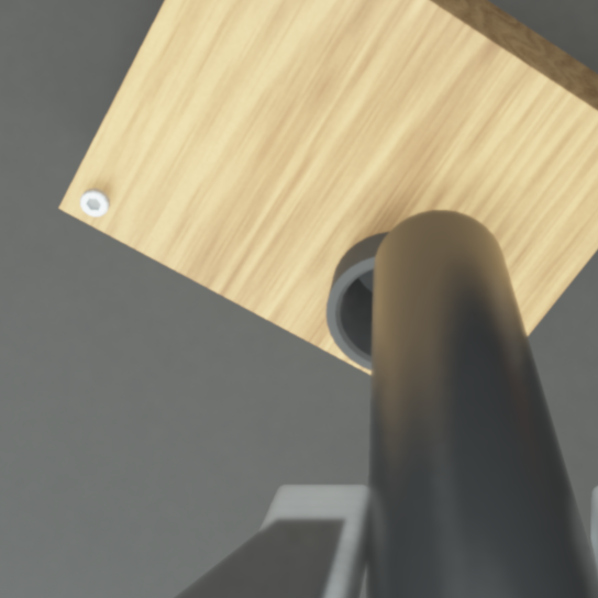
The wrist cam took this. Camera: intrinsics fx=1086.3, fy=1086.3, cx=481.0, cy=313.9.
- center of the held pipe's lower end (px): (439, 272)
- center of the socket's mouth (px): (396, 317)
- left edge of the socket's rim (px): (339, 311)
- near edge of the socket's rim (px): (400, 267)
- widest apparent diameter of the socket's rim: 113 px
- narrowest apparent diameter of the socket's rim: 96 px
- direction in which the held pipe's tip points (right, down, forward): [-0.08, -0.40, 0.91]
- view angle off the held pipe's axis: 21°
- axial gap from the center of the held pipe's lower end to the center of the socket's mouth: 24.7 mm
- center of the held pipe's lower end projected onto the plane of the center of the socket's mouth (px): (443, 210)
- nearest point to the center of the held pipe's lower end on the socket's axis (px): (387, 387)
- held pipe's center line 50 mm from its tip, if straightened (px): (428, 458)

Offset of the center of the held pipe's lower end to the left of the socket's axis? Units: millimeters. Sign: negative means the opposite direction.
-7.0

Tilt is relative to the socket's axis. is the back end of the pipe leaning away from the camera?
no

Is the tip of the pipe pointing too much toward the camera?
No

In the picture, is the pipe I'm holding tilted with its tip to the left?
Yes

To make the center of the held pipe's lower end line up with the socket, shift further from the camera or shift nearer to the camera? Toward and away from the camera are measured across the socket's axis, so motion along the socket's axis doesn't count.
further

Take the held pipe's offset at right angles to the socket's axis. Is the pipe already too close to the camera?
Yes
